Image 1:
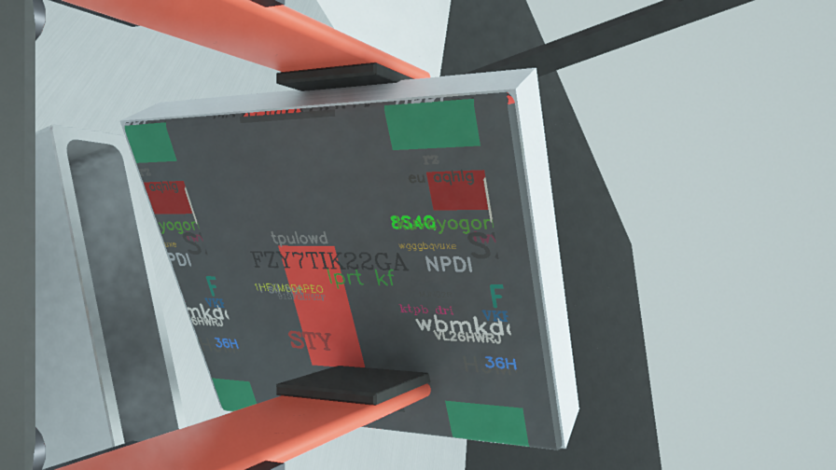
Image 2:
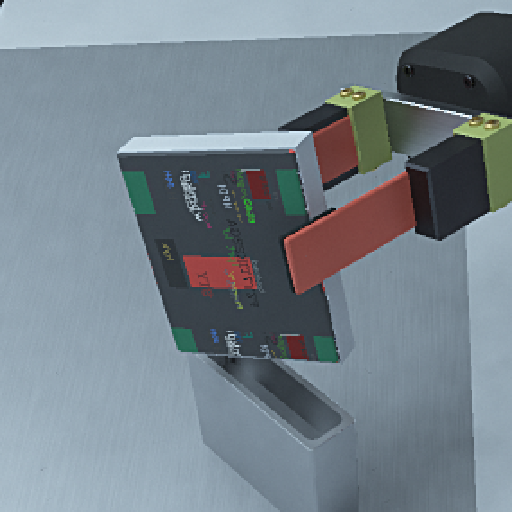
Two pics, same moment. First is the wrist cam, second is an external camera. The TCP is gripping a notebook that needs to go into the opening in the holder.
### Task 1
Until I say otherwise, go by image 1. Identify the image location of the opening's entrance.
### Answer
(124, 295)
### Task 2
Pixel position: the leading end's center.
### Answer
(192, 265)
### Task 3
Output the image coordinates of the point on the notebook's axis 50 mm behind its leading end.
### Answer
(381, 269)
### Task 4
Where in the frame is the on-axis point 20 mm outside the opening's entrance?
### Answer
(188, 276)
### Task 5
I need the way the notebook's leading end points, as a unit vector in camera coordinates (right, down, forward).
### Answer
[-0.91, 0.00, 0.42]
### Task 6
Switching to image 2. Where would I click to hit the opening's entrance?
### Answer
(267, 380)
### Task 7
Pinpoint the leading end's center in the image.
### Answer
(263, 349)
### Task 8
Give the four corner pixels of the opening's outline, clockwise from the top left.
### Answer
(193, 344), (226, 324), (346, 419), (311, 442)
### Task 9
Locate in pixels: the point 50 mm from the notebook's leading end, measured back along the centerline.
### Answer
(234, 235)
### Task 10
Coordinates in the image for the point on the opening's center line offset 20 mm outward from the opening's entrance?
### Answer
(263, 345)
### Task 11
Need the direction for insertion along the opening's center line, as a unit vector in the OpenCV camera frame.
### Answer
[0.08, 0.59, 0.80]
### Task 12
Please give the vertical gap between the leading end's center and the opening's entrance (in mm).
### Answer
20 mm
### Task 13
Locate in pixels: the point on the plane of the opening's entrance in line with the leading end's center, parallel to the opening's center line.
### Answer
(268, 385)
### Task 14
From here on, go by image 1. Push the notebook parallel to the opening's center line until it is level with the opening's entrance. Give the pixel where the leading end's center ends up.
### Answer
(127, 285)
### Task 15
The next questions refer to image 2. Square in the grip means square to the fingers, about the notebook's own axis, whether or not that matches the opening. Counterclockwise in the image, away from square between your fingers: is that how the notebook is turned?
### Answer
Yes
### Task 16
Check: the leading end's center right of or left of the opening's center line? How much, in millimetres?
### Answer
0 mm
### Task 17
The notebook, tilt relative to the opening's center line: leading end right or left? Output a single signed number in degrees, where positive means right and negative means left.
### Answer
7.1
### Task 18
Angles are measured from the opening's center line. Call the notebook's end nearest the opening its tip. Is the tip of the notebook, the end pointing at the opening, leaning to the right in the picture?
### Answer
Yes
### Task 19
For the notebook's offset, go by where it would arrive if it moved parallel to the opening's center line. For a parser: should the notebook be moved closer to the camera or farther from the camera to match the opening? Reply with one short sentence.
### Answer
It should be moved farther from the camera.
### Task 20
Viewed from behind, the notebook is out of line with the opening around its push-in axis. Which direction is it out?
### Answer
Counterclockwise
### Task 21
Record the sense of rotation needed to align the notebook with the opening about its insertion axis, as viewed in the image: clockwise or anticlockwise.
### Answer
clockwise
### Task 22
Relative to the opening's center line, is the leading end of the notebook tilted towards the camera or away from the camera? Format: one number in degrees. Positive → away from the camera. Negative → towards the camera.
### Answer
-13.4
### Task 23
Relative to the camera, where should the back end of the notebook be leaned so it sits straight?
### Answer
Toward the camera
